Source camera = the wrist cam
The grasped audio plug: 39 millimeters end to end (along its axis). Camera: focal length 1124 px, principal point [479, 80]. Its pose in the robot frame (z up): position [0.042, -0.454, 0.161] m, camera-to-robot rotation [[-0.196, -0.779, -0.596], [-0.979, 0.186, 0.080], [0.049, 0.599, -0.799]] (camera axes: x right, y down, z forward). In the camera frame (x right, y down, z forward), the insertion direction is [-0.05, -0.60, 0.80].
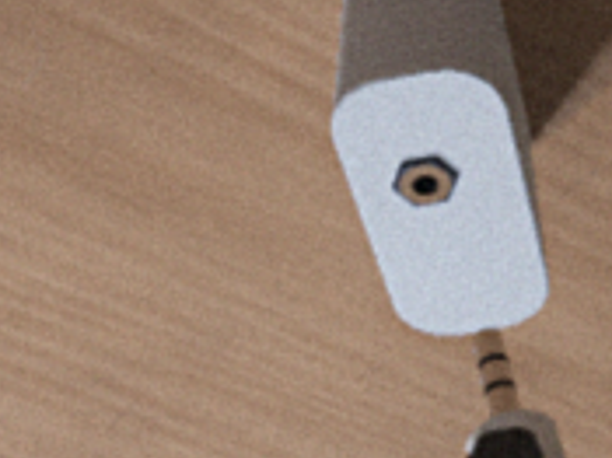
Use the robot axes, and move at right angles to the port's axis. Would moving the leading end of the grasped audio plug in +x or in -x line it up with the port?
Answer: -x

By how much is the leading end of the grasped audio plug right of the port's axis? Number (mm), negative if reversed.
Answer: 6.9

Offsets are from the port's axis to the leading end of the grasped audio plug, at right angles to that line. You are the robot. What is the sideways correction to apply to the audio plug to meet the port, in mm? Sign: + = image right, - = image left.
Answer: -6.9 mm

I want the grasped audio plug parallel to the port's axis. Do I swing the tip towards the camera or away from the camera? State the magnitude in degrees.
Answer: 1 degree away

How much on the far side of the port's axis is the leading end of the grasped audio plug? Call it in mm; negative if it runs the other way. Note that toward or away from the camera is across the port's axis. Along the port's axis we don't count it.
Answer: -10.8

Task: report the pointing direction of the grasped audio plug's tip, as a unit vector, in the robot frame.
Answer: [0.05, 0.14, -0.99]

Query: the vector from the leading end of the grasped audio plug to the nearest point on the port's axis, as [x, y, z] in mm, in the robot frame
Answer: [-9.4, 8.8, 0.0]

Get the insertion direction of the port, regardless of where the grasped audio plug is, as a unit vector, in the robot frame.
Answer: [0.00, 0.00, -1.00]

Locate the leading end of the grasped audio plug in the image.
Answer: [485, 333]

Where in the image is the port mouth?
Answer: [425, 185]

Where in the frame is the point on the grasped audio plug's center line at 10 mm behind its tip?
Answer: [504, 406]

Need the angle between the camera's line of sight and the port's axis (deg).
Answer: 42

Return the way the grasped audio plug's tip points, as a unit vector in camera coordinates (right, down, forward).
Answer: [-0.19, -0.61, 0.77]

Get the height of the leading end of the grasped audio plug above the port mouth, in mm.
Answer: 37.4

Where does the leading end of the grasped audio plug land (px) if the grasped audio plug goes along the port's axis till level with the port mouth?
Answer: [471, 125]
